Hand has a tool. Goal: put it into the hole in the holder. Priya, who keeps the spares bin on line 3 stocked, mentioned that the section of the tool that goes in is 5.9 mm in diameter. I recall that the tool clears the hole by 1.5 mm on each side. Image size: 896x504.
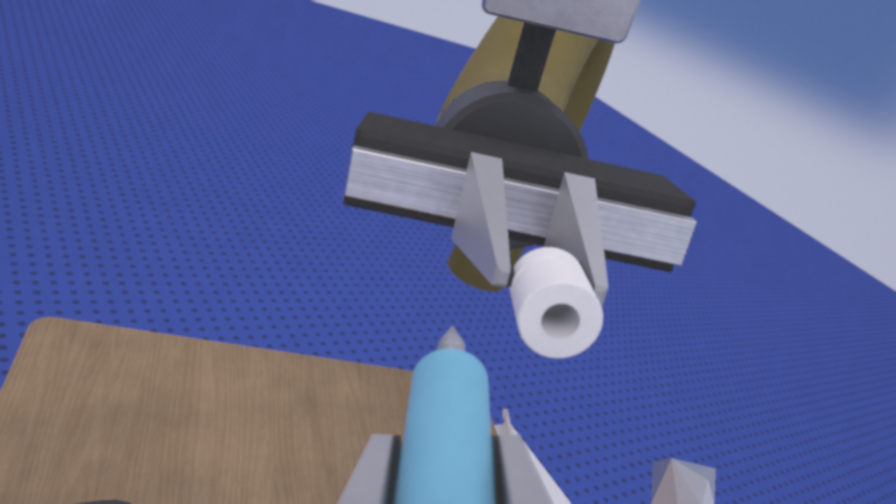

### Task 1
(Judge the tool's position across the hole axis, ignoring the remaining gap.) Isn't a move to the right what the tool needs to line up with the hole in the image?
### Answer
Yes
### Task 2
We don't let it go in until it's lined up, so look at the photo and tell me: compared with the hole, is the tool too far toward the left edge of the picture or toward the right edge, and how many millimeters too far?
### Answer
Toward the left edge, 24.3 mm
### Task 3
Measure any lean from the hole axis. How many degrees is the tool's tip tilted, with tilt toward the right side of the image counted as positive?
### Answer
2°
